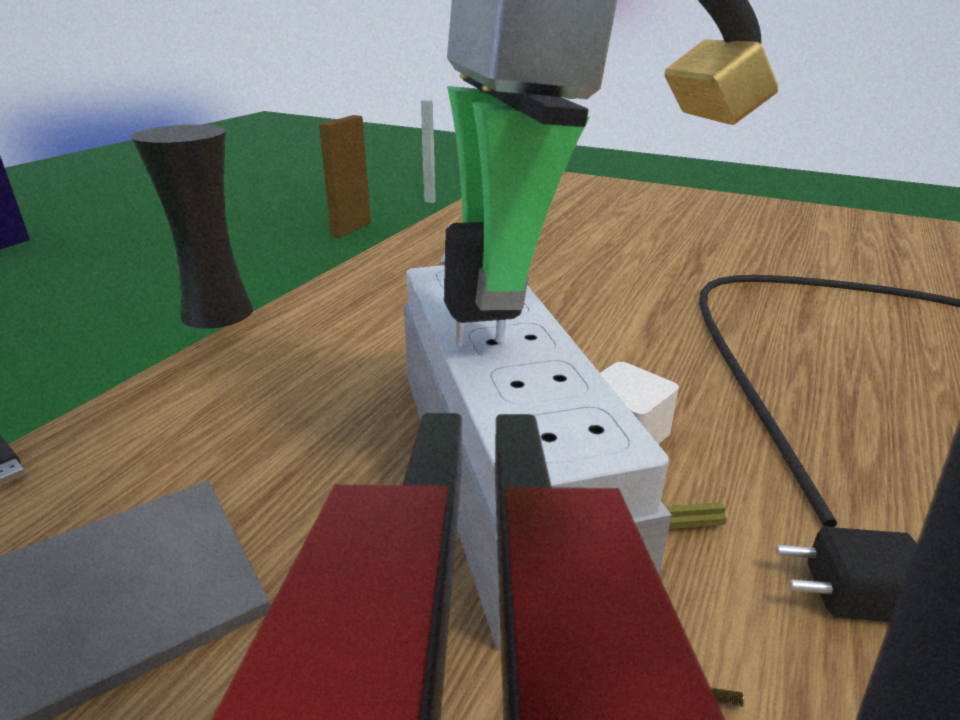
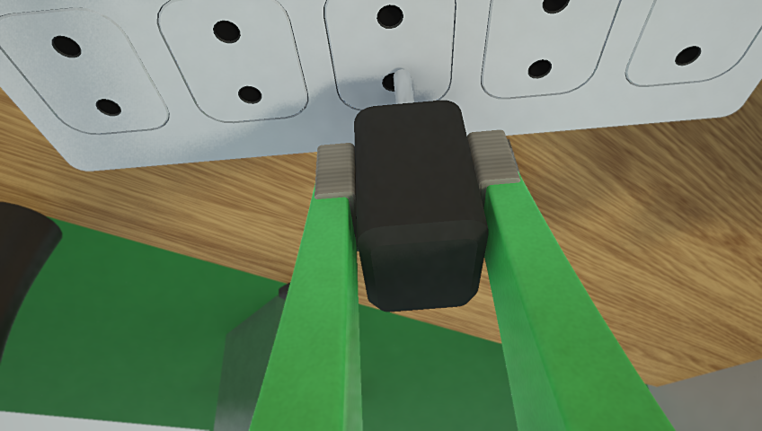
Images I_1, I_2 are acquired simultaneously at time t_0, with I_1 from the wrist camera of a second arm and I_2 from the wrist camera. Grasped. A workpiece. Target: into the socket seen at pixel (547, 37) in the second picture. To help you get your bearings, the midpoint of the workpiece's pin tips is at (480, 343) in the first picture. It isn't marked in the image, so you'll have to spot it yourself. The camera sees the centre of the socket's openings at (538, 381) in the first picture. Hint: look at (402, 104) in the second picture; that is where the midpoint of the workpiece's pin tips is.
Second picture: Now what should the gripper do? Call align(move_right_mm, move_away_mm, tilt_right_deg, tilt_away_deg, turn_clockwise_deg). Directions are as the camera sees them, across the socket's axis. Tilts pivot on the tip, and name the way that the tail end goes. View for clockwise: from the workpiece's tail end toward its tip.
align(38.8, -6.0, -1, 3, 0)
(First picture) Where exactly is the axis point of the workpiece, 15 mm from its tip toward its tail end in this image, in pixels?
(481, 313)
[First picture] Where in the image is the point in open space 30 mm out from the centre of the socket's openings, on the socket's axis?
(542, 317)
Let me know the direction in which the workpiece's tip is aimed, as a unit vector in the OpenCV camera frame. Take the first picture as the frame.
[-0.05, 0.87, 0.49]
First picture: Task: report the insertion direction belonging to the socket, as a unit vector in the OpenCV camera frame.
[0.00, 0.87, 0.50]
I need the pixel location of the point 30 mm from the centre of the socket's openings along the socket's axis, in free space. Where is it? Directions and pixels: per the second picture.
(582, 125)
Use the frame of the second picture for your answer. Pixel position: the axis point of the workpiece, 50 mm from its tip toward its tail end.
(421, 261)
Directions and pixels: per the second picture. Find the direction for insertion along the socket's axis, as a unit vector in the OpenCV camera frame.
[-0.05, -0.82, 0.57]
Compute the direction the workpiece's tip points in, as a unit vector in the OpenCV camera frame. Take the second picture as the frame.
[-0.05, -0.79, 0.61]
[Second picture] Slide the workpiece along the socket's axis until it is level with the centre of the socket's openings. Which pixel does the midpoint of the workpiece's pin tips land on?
(402, 100)
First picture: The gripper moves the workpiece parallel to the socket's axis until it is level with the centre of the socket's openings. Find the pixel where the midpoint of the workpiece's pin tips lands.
(480, 346)
